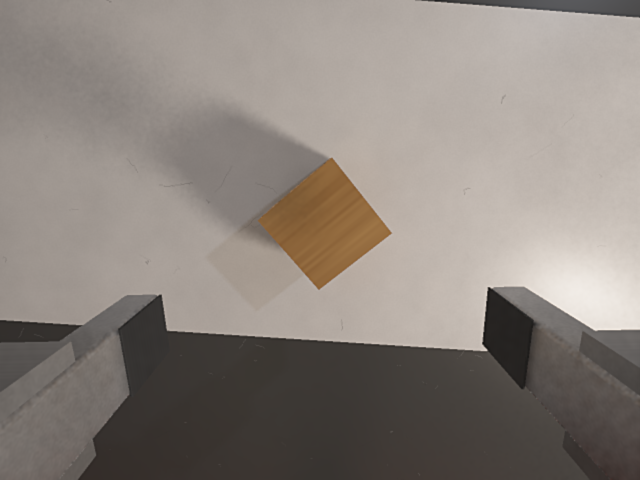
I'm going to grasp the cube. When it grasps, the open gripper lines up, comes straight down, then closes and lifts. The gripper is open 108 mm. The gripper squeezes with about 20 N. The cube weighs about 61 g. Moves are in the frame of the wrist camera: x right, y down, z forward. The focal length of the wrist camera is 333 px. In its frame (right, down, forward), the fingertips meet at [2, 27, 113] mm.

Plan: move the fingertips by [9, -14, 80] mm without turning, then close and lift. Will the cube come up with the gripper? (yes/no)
no

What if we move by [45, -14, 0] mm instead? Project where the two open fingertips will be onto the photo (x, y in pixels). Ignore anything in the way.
[296, 280] and [616, 273]

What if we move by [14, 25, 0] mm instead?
[206, 397] and [525, 390]

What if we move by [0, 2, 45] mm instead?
[209, 302] and [437, 297]

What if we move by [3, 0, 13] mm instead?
[190, 314] and [475, 308]

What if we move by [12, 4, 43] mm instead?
[234, 307] and [464, 302]

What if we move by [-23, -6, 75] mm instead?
[186, 279] and [377, 275]

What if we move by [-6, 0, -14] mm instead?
[124, 335] and [486, 327]

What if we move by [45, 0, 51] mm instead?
[304, 297] and [524, 292]
